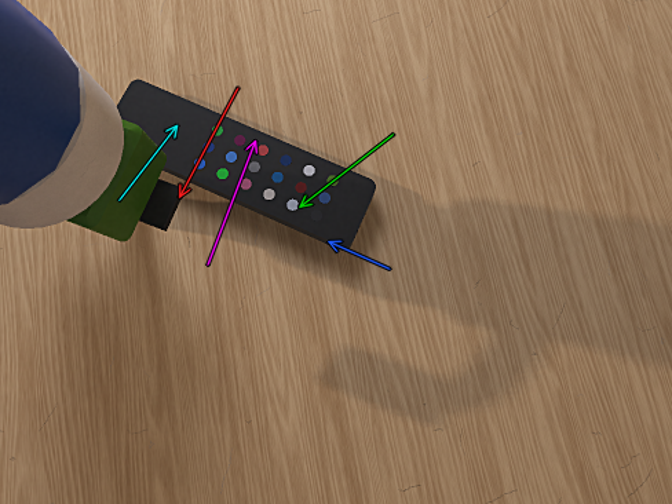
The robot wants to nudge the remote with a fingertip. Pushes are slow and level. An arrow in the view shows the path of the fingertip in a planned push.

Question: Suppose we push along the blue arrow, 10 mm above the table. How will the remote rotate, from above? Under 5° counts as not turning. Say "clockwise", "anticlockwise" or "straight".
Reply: straight
